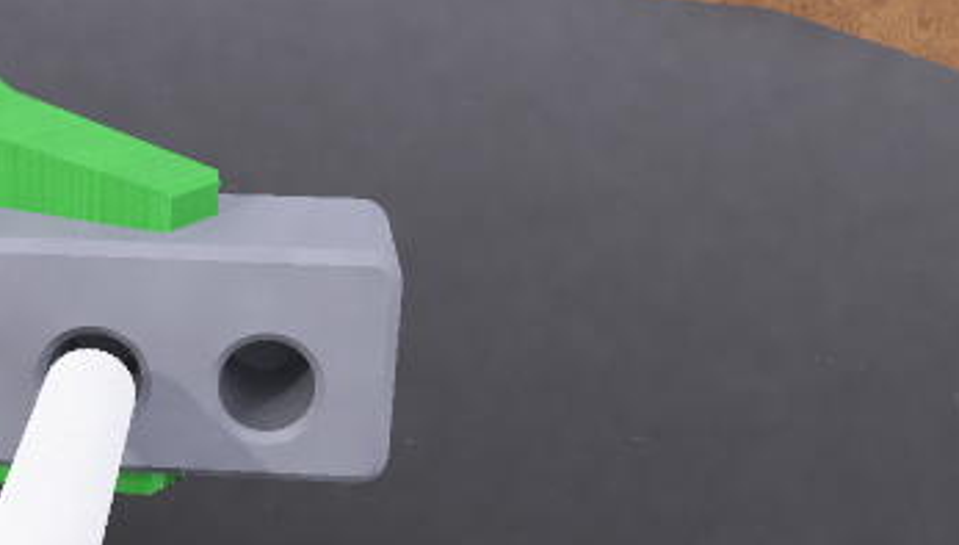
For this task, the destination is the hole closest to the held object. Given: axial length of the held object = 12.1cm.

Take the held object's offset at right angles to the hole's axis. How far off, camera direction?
2.7 mm too close to the camera.

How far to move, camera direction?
2.7 mm away from the camera.

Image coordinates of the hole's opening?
[92, 382]

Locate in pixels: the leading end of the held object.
[89, 392]

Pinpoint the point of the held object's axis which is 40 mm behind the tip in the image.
[45, 536]

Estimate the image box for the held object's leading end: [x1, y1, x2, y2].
[44, 349, 134, 434]

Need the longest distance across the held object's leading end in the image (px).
91 px

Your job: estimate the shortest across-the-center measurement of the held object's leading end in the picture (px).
84 px

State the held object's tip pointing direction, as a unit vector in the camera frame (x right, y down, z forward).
[0.08, -0.38, 0.92]

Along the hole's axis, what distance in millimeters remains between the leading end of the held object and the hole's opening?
10.6 mm

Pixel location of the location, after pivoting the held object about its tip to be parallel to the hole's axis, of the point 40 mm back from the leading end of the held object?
[45, 536]

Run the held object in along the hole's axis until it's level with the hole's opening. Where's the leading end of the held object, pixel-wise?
[98, 363]

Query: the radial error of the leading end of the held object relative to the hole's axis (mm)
2.7 mm
